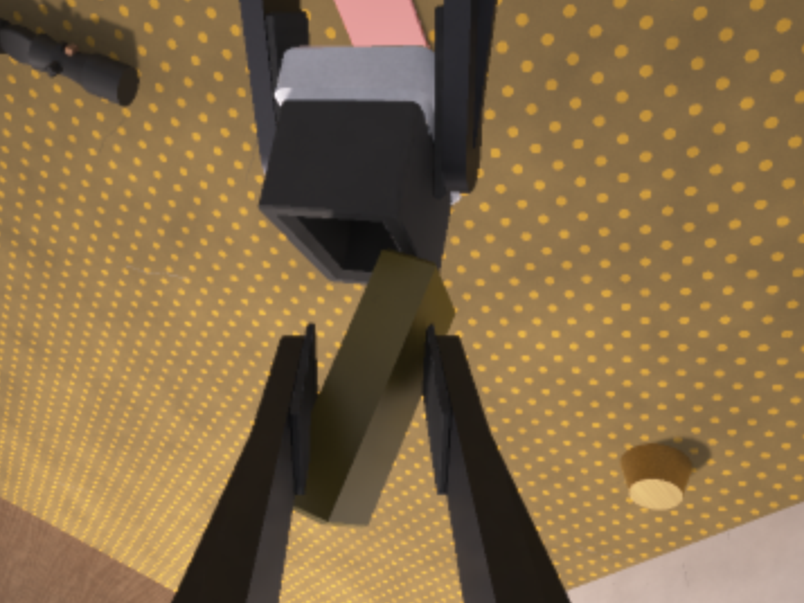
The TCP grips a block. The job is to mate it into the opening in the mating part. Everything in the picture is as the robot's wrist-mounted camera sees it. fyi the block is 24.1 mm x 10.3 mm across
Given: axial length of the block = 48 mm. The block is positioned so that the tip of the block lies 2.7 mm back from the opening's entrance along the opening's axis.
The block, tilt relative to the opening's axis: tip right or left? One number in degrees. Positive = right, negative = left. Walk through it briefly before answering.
Tip at [423, 279]
30 mm back along its center line: [361, 425]
If it were straight, that would be at [395, 436]
The difference has a component of 35.3 px left
At about 5.5 px/mm, that's 35.3 / 5.5 = 6.4 mm
Its tail end leans asin(6.4 / 30) = 12° that way, so its tip points right
=> 12
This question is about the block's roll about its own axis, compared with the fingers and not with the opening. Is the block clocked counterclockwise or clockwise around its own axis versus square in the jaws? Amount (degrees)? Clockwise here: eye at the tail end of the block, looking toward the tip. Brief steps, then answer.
Across its tip, its midline runs from [403, 273] to [444, 286]
Square in the fingers, that would run from [402, 271] to [444, 288]
So it's rolled about 16° counterclockwise
=> counterclockwise, 16 deg
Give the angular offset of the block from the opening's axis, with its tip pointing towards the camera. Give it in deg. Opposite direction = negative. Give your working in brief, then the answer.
If it were straight, the block would be seen about 72° from end-on
It's seen about 73° from end-on
Its tail end leans 73 - 72 = 1° farther from the camera, so its tip points closer to the camera
=> 1
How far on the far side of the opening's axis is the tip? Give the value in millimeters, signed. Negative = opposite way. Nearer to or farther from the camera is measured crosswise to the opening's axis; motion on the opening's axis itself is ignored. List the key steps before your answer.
Tip at [423, 279], opening at [356, 254]
Gap along the axis ≈ 2.7 mm
Pushed straight in, it lands at [426, 266]
Its miss has a component of 1.5 px closer to the camera
Scale that way ≈ 1.69 px/mm
Offset = 1.5 / 1.69 = 0.9 mm
=> -0.9
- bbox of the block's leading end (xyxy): [389, 248, 453, 306]
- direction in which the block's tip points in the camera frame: [0.39, -0.91, 0.15]
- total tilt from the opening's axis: 12 deg
